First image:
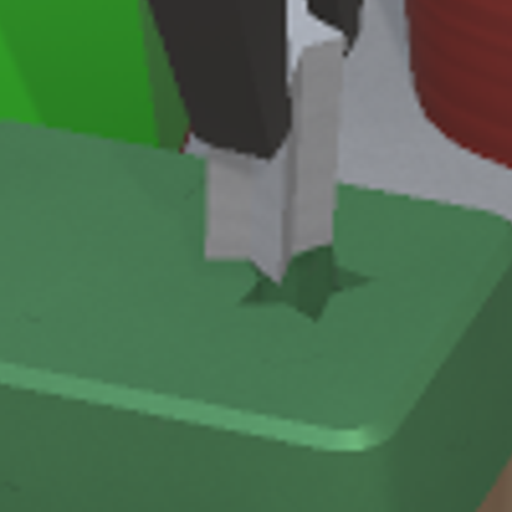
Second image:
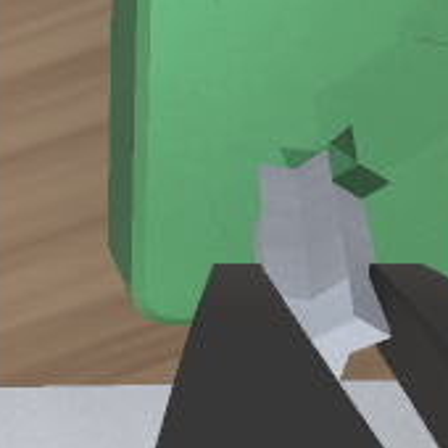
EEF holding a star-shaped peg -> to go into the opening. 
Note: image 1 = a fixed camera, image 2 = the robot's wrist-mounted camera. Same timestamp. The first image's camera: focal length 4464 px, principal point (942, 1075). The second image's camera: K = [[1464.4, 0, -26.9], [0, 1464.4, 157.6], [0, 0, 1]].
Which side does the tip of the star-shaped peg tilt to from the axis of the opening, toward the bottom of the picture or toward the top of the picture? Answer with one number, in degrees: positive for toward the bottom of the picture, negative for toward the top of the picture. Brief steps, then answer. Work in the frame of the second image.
Tip at (303, 197)
20 mm back along its center line: (316, 299)
If it were straight, that would be at (363, 251)
The difference has a component of 50.1 px toward the bottom of the picture
At about 11.02 px/mm, that's 50.1 / 11.02 = 4.5 mm
Its tail end leans asin(4.5 / 20) = 13° that way, so its tip points toward the top of the picture
Final answer: -13
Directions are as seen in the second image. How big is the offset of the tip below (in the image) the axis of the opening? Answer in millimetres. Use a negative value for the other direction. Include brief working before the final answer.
Tip at (303, 197), opening at (329, 183)
Gap along the axis ≈ 7.9 mm
Pushed straight in, it lands at (283, 179)
Its miss has a component of 4.0 px toward the top of the picture
Scale that way ≈ 9.25 px/mm
Offset = 4.0 / 9.25 = 0.4 mm
Final answer: -0.4
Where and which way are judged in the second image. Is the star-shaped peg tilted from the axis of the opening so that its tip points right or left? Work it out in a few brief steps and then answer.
Tip at (303, 197)
20 mm back along its center line: (316, 299)
If it were straight, that would be at (363, 251)
The difference has a component of 42.1 px left
At about 11.32 px/mm, that's 42.1 / 11.32 = 3.7 mm
Its tail end leans asin(3.7 / 20) = 11° that way, so its tip points right
Final answer: Right
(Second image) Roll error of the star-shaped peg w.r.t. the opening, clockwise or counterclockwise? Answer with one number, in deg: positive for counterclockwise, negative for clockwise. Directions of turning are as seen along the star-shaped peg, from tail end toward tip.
0
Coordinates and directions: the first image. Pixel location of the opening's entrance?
(301, 280)
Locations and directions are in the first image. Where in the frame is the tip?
(264, 233)
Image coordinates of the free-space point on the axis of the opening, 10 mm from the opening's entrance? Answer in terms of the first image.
(289, 184)
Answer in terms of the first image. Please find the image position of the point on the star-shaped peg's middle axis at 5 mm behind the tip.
(266, 195)
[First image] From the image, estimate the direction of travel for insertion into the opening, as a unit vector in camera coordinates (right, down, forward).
[0.00, 0.71, 0.70]
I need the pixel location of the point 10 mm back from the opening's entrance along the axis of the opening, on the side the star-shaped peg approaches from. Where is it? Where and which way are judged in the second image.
(357, 206)
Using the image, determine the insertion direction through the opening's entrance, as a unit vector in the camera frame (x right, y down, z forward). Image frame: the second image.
[-0.04, -0.21, 0.98]
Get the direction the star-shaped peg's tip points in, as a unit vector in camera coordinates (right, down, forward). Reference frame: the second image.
[0.15, -0.42, 0.89]
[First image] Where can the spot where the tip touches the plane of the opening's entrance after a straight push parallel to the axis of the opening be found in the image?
(274, 309)
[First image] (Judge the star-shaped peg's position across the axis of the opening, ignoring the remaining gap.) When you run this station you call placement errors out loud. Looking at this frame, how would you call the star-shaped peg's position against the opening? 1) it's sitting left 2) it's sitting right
1
